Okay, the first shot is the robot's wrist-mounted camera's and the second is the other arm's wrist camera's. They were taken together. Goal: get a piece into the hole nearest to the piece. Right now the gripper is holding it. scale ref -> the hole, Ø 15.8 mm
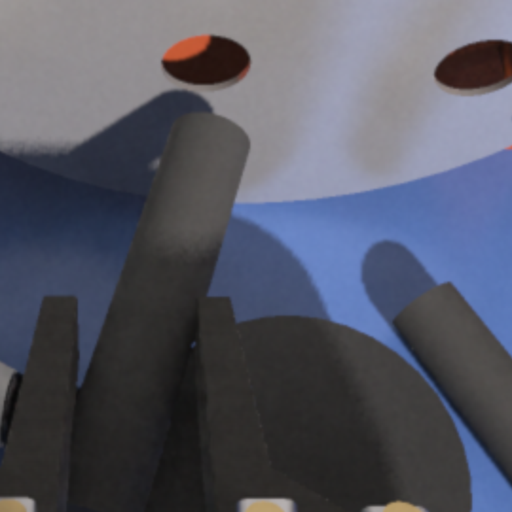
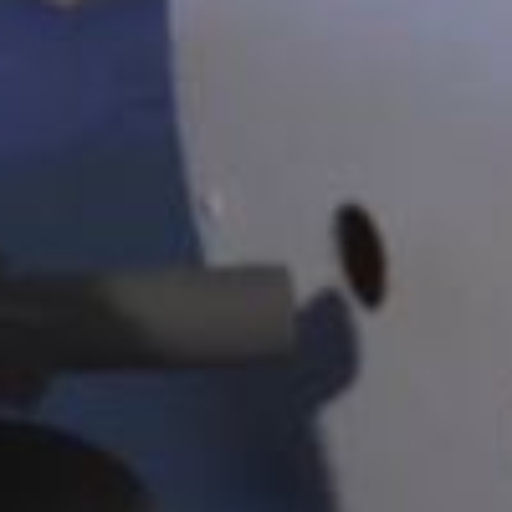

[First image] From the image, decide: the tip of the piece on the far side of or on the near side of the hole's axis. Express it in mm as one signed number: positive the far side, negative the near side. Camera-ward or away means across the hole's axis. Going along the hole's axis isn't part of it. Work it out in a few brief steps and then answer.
The first image: leading end at (210, 138), hole at (205, 64)
The second image: leading end at (284, 314), hole at (358, 258)
Let g be the gap along the axis, d the offset away from the first image's camera, and s the offset to the right in the first image
s ≈ 0.4 mm
In the first image it looks 12.9 mm out along the axis: 0.78 g + 0.63 d = 12.9
In the second image it looks 5.5 mm across the axis (down is positive): 0.89 d + 0.46 s = 5.5
Solving: g = 11.7 mm, d = 6.0 mm
Answer: 6.0
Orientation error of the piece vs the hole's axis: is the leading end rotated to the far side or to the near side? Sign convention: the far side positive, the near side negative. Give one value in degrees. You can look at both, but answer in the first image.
3
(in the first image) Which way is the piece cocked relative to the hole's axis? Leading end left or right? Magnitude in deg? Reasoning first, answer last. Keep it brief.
Leading end at (210, 138)
50 mm back along its center line: (127, 397)
If it were straight, that would be at (220, 414)
The difference has a component of 91.2 px left
At about 6.7 px/mm, that's 91.2 / 6.7 = 13.6 mm
Its back end leans asin(13.6 / 50) = 16° that way, so its leading end points right
Answer: right, 16 degrees
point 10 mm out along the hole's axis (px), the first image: (207, 110)
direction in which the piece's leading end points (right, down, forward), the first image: [0.29, -0.82, 0.49]
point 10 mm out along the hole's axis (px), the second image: (294, 271)
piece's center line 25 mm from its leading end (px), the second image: (107, 321)
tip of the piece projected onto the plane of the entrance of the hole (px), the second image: (358, 298)
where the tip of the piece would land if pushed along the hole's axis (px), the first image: (208, 85)
